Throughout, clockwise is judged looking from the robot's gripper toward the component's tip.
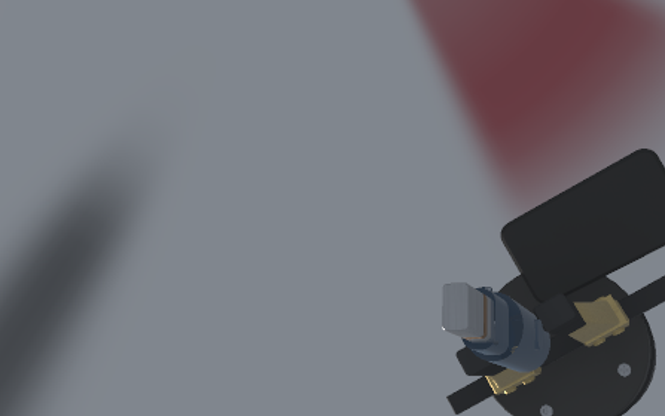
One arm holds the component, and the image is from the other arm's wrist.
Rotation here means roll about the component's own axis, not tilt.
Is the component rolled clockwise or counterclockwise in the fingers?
Counterclockwise

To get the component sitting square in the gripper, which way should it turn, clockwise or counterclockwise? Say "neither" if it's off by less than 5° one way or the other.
Clockwise
